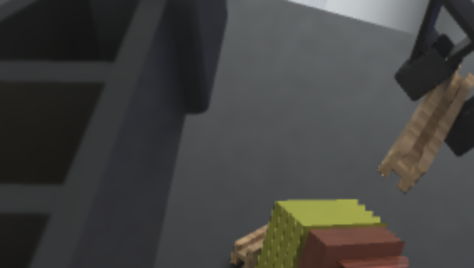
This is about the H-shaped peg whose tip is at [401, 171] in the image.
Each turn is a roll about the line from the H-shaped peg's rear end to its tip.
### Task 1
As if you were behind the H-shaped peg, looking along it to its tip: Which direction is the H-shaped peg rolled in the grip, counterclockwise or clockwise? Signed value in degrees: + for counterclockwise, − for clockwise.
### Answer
-11.9
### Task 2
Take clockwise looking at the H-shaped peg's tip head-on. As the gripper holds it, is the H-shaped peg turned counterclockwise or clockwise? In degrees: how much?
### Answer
Counterclockwise, 11.9 degrees
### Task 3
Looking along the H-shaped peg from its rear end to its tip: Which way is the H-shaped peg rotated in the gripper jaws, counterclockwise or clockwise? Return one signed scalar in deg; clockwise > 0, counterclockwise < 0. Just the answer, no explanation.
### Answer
11.9
